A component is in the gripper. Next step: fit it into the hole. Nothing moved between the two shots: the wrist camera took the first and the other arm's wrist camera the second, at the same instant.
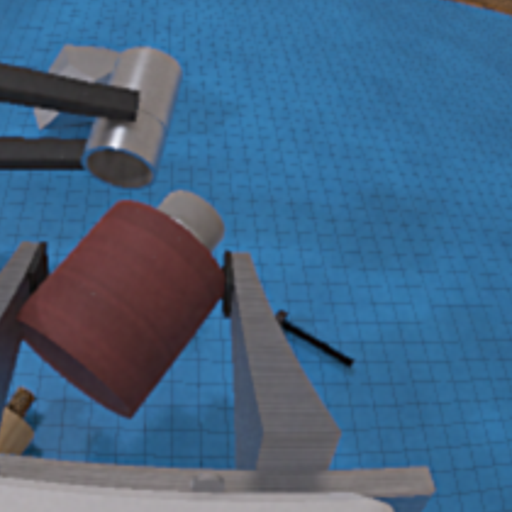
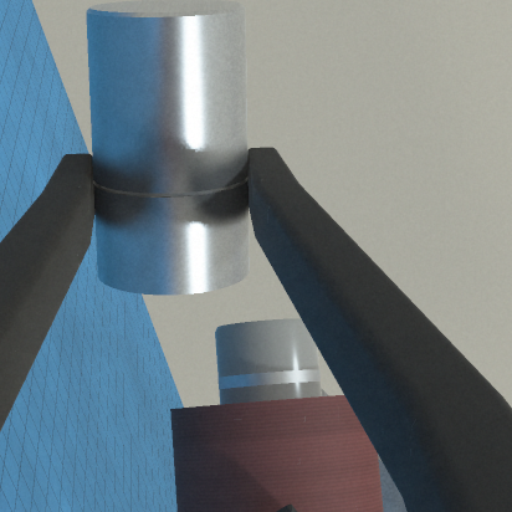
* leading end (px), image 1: (197,215)
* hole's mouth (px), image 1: (118,169)
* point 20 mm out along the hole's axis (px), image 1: (102,225)
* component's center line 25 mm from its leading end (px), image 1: (141,283)
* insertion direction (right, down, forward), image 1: [0.21, -0.88, 0.42]
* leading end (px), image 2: (264,323)
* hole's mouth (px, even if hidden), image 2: (173,271)
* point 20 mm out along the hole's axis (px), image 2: (177,388)
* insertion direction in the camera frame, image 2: [-0.02, -0.97, -0.22]
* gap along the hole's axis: 0.0190 m
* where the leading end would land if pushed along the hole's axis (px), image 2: (263,225)
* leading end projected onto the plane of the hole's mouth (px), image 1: (209,158)
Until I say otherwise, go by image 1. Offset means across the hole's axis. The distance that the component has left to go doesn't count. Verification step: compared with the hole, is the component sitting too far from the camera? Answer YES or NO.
NO
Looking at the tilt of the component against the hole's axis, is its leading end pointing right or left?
right
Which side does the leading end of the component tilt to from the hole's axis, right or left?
right
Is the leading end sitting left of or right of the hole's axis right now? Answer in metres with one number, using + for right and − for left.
0.0252
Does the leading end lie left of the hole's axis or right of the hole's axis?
right
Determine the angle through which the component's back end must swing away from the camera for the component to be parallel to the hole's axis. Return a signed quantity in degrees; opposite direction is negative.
0
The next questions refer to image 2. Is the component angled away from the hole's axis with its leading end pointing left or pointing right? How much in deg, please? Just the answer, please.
3° left
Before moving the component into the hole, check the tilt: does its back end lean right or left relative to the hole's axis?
right
